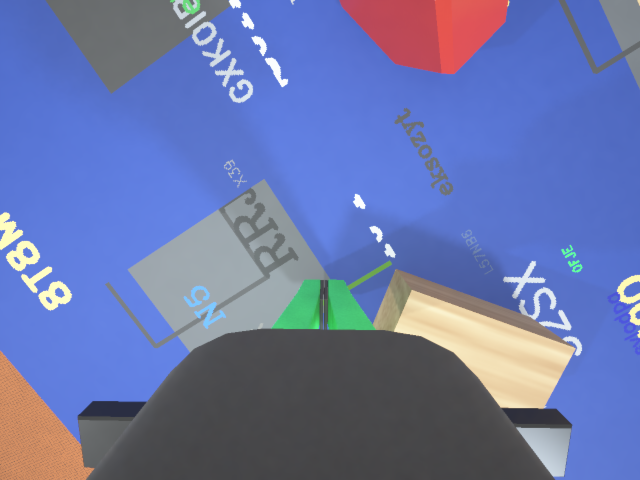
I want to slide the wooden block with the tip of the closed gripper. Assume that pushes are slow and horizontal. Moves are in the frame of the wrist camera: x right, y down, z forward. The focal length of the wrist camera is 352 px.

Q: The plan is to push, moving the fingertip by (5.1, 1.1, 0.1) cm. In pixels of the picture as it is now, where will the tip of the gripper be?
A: (430, 317)

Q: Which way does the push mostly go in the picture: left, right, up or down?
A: right

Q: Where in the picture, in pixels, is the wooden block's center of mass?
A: (458, 346)

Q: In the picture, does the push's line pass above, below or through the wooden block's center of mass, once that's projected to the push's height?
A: Above it

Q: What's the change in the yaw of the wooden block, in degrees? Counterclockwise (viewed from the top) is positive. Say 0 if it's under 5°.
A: -8

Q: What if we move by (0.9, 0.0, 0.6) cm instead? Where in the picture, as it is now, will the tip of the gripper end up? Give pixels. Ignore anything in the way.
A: (342, 292)

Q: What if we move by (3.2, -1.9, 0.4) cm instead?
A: (389, 252)

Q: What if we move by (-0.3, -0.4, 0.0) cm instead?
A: (316, 286)
